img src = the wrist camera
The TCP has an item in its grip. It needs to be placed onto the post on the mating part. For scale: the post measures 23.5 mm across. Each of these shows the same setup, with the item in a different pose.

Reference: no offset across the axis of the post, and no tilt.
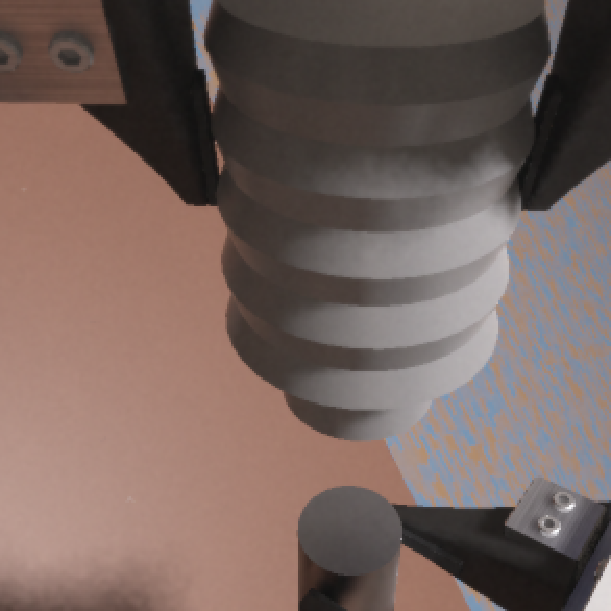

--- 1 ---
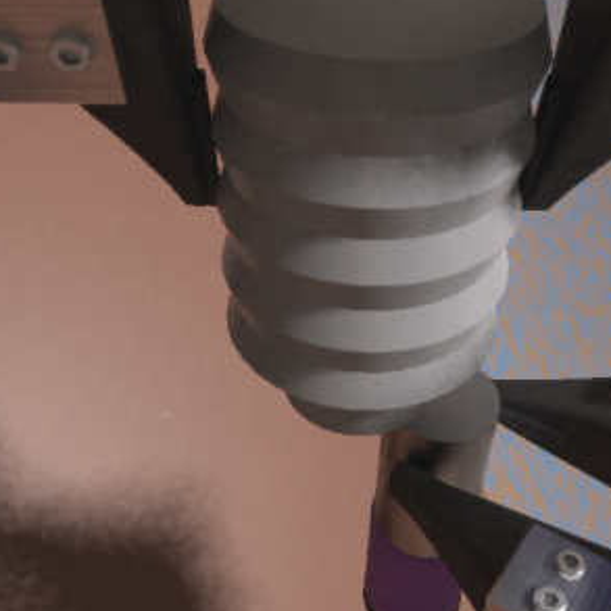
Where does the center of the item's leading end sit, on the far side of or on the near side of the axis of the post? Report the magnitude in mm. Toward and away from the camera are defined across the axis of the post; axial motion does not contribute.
6.5 mm to the near side
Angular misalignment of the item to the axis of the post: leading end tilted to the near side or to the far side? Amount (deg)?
0.0 degrees
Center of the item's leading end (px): (357, 378)

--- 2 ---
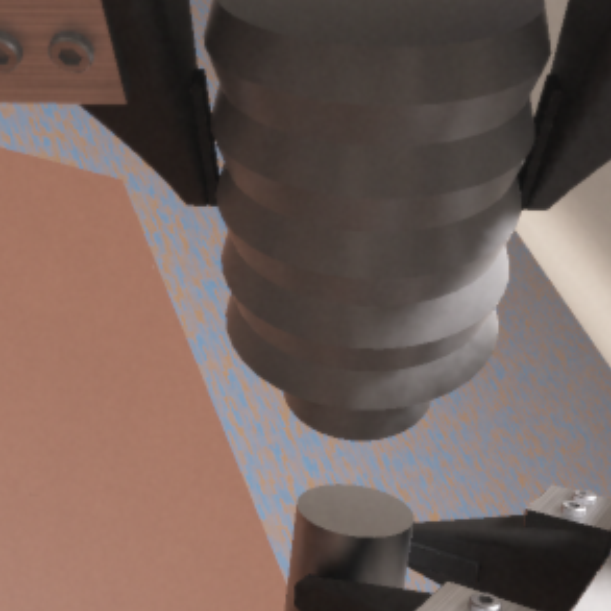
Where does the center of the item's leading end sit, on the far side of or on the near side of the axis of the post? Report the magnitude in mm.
3.7 mm to the near side
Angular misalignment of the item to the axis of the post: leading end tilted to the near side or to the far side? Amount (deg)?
28.6 degrees to the far side
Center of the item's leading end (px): (357, 384)

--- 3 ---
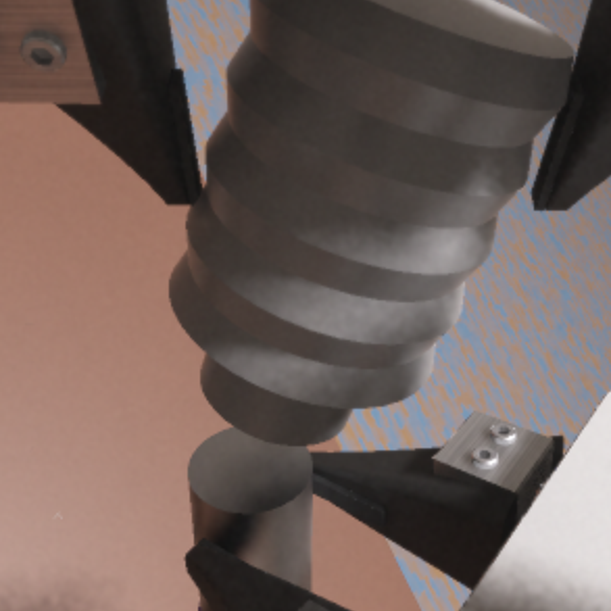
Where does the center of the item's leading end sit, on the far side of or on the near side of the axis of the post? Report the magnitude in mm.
4.3 mm to the far side
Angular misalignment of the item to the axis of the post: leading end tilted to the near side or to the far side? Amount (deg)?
1.7 degrees to the far side
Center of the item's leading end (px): (275, 390)

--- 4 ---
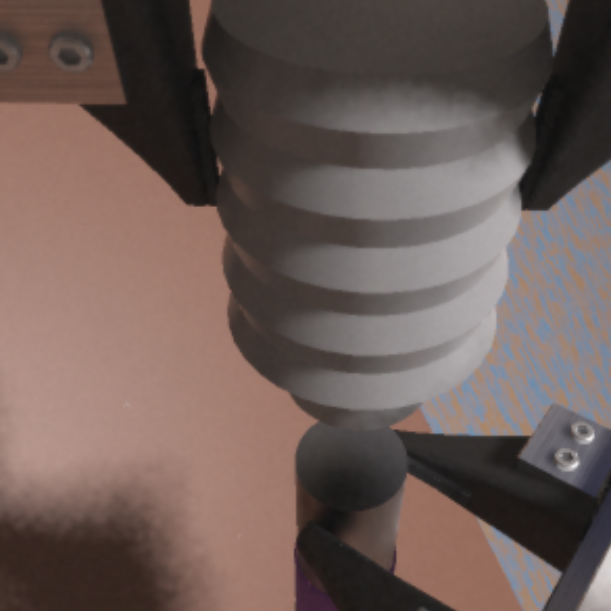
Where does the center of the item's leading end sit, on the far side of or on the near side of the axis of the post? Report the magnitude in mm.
6.0 mm to the far side
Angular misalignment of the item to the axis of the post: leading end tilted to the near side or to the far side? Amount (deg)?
3.0 degrees to the near side
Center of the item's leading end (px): (357, 371)

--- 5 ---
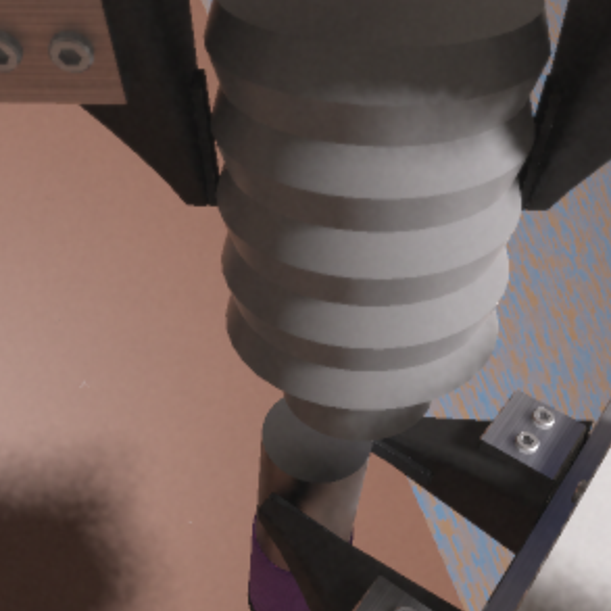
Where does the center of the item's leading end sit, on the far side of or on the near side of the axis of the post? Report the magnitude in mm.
1.8 mm to the near side
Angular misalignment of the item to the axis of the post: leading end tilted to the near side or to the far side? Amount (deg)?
6.9 degrees to the near side
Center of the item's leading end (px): (357, 384)

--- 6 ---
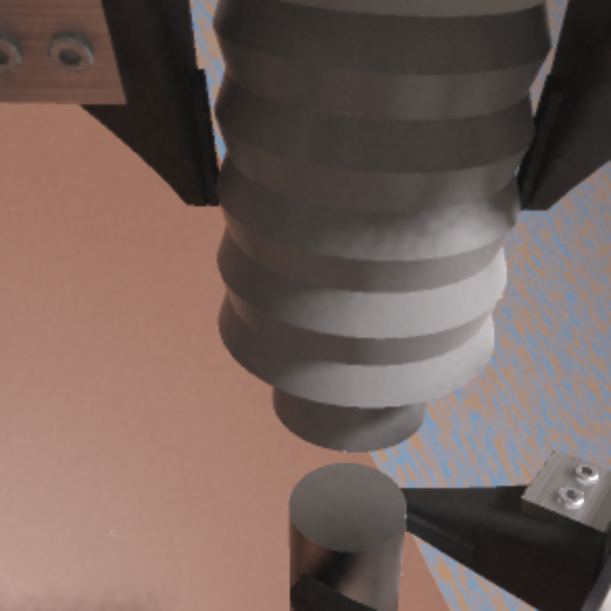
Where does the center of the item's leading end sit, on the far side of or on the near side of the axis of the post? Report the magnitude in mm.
2.0 mm to the far side
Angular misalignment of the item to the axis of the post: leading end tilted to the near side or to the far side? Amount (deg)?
0.2 degrees to the near side
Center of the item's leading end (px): (349, 399)

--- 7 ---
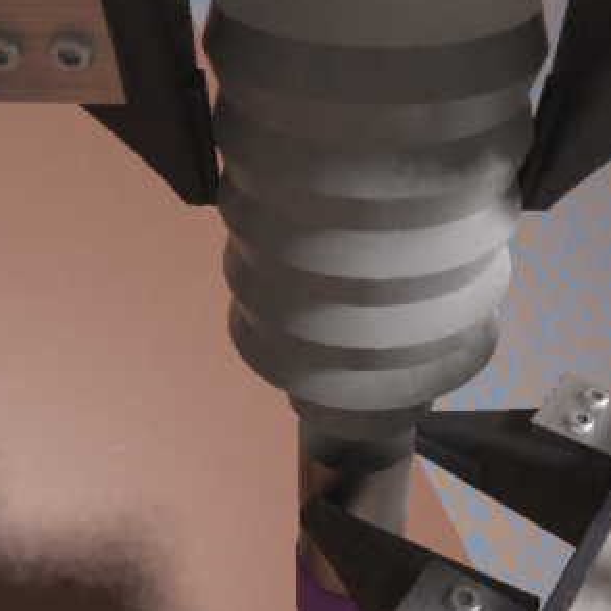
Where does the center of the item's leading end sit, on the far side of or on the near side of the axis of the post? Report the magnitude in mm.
0.1 mm to the near side
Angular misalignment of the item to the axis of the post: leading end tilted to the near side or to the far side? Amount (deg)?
0.0 degrees
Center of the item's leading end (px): (360, 384)
